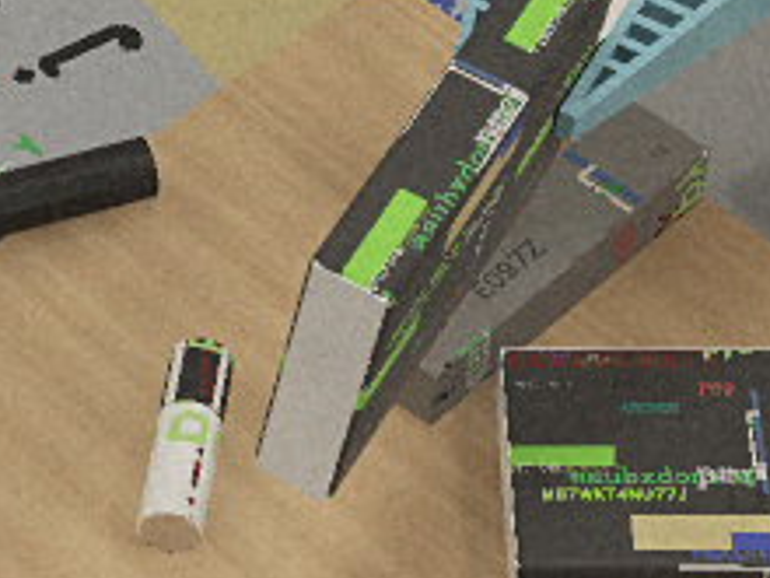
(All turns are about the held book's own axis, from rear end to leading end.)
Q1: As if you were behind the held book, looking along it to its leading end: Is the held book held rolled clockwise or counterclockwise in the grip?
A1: Counterclockwise
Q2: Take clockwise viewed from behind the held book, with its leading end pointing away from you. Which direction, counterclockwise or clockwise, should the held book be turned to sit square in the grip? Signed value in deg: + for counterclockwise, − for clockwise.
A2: -4
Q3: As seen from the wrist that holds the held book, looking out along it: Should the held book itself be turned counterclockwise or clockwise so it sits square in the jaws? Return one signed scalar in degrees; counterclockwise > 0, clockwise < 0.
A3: -4
